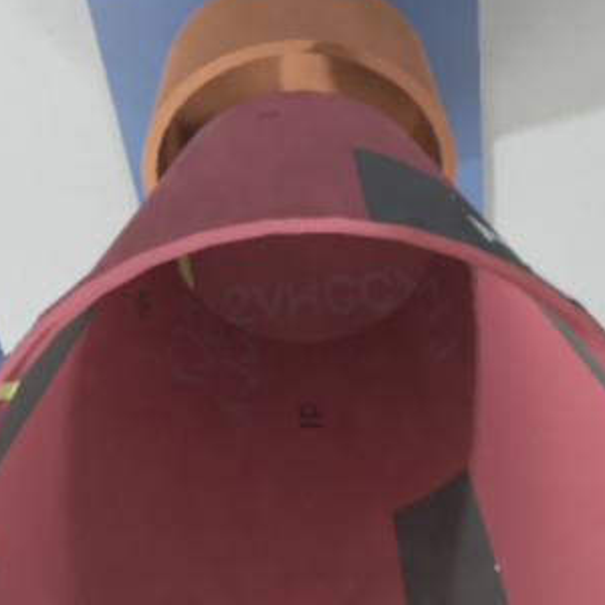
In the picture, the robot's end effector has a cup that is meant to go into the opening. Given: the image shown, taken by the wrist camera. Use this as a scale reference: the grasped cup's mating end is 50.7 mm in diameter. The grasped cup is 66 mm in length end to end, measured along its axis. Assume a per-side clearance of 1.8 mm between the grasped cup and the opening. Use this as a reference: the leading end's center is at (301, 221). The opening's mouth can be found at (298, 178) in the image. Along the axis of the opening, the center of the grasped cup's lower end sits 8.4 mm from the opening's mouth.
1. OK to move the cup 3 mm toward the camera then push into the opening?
No. Tilt the cup's rear end 12° away from the camera, pivoting on its leading end. Then make that move, and slide it straight in.
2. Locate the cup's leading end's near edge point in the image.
(297, 90)
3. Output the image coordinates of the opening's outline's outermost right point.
(442, 174)
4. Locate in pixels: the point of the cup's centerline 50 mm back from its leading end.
(310, 431)
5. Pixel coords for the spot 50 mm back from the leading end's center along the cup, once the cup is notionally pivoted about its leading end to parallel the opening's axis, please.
(311, 495)
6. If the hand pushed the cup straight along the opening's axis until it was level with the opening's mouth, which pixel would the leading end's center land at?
(300, 191)
